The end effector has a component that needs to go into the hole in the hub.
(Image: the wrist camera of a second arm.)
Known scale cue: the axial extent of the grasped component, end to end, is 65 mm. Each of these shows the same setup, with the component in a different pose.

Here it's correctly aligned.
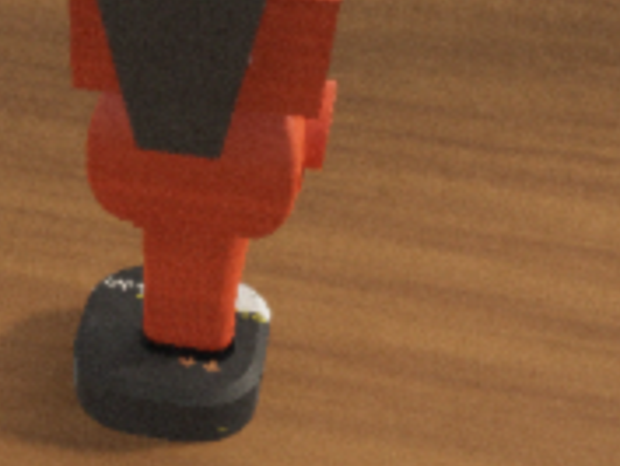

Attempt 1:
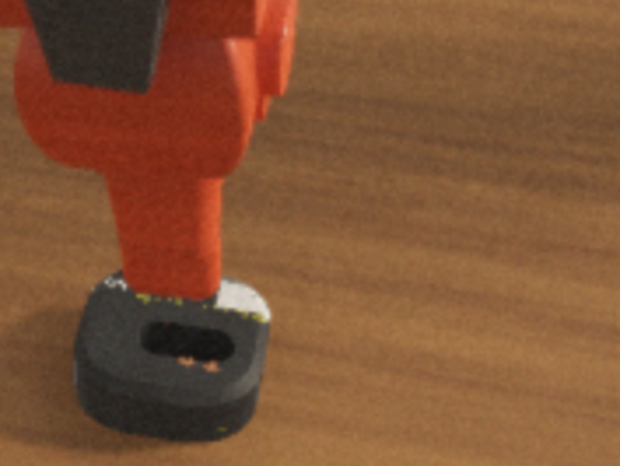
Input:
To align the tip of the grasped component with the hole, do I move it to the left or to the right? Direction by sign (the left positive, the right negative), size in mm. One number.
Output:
-2.8
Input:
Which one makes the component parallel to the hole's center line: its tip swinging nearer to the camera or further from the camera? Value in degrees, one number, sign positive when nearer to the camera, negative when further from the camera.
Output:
4.2
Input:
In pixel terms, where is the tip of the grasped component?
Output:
(172, 281)
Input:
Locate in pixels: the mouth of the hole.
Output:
(186, 341)
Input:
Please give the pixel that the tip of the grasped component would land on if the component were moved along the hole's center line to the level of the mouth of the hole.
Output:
(168, 353)
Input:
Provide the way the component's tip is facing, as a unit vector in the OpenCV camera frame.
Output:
[0.09, 0.57, 0.81]

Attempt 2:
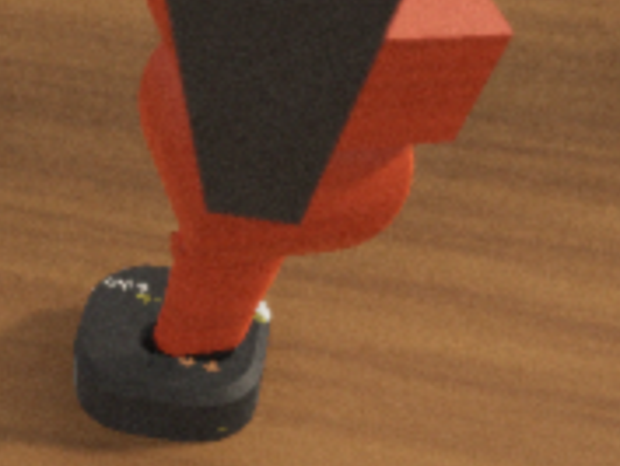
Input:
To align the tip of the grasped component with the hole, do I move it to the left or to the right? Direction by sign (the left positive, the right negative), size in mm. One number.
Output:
1.9
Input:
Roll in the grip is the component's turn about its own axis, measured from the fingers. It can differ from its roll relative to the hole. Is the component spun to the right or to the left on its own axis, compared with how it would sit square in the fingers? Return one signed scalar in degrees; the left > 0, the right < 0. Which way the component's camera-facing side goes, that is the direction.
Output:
-28.4
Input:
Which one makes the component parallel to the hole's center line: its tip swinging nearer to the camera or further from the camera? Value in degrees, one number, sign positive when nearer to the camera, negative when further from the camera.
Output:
5.7
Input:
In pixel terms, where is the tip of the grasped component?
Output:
(198, 336)
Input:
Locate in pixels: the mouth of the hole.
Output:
(186, 341)
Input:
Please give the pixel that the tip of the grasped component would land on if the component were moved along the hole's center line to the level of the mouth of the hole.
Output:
(196, 364)
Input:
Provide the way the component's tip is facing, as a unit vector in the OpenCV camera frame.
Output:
[-0.17, 0.53, 0.83]

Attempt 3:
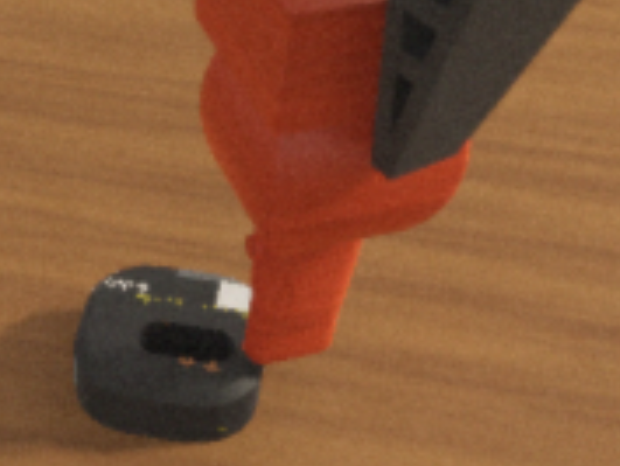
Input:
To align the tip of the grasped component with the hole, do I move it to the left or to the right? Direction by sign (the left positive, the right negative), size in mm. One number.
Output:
16.1
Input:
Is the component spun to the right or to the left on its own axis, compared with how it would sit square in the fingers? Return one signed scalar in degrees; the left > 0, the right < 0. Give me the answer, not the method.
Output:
12.9
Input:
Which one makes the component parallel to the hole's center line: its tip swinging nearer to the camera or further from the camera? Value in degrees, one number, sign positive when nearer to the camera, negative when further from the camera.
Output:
0.0
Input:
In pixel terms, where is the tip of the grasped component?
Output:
(287, 345)
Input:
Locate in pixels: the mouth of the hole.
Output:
(186, 341)
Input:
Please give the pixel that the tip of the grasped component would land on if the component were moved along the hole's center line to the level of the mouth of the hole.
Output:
(284, 358)
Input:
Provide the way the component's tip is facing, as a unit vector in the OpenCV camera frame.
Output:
[-0.02, 0.63, 0.78]

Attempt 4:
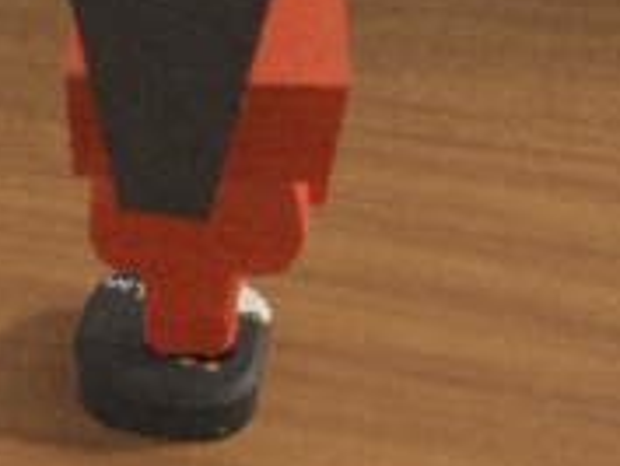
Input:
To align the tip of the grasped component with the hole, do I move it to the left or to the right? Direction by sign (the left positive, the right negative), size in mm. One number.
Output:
0.4
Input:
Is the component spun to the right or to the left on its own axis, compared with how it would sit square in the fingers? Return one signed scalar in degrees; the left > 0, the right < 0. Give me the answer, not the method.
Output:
-8.2
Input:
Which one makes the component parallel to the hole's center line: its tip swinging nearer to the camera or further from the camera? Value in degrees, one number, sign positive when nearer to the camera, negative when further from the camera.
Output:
9.6
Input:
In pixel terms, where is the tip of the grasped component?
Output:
(188, 338)
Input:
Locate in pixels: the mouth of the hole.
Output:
(186, 341)
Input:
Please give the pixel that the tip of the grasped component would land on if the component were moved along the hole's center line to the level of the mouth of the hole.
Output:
(188, 341)
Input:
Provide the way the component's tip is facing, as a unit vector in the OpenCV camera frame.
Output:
[0.01, 0.49, 0.87]

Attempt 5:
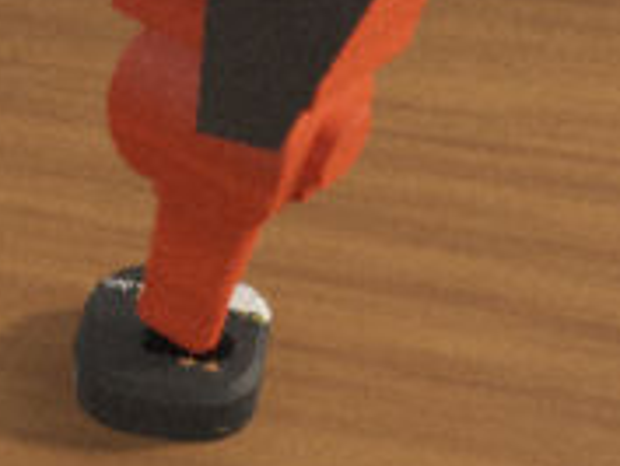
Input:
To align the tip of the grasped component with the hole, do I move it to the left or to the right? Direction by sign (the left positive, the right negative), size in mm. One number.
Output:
-1.9
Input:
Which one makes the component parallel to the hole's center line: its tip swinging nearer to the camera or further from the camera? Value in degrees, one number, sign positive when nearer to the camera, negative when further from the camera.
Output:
-4.5
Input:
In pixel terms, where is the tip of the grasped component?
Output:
(175, 326)
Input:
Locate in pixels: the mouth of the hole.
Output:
(186, 341)
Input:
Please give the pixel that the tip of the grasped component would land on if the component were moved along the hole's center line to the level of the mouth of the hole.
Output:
(174, 340)
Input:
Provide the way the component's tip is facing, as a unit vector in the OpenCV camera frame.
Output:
[-0.19, 0.67, 0.72]

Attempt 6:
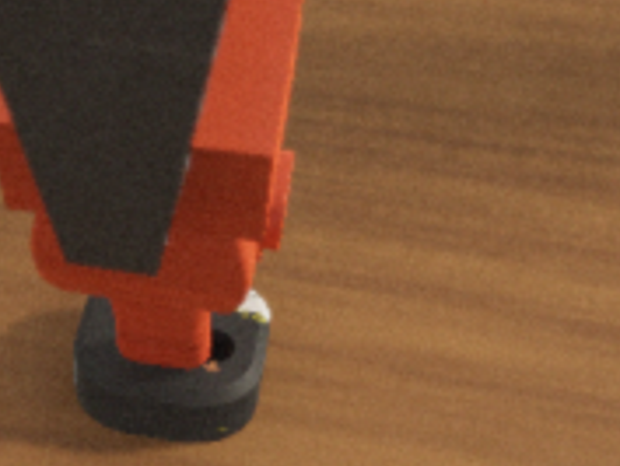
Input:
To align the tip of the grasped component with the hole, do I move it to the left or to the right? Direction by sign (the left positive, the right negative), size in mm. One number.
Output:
-3.6
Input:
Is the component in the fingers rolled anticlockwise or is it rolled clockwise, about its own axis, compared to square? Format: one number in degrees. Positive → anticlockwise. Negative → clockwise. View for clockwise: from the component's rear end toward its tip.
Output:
-0.1
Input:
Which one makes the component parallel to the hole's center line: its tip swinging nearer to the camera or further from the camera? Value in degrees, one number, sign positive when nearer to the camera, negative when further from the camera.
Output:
14.3
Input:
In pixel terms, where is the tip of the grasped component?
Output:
(163, 348)
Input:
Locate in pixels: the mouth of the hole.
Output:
(186, 341)
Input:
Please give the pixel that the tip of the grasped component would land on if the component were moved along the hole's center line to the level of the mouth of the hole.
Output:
(163, 355)
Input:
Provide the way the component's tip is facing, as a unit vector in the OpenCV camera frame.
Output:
[0.04, 0.42, 0.91]

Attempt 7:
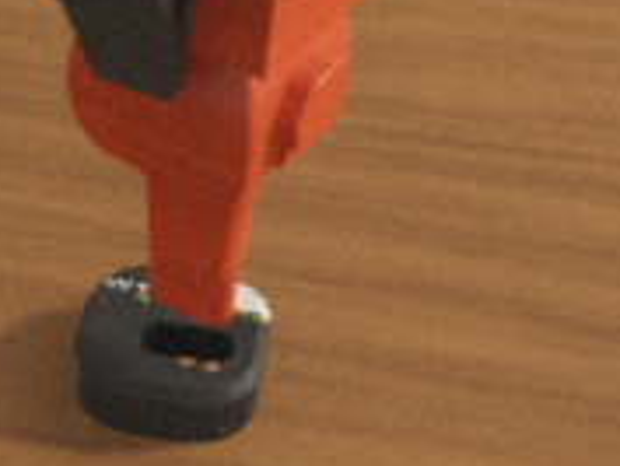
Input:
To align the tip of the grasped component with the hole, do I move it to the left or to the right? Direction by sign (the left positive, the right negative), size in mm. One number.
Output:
0.1
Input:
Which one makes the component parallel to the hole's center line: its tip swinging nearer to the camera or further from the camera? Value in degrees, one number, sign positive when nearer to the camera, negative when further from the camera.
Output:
0.0
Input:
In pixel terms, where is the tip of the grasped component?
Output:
(190, 302)
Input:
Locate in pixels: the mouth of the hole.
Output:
(186, 341)
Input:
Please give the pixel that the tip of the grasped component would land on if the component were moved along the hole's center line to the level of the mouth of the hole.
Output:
(186, 344)
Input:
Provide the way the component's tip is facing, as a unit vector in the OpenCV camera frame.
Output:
[-0.02, 0.63, 0.78]
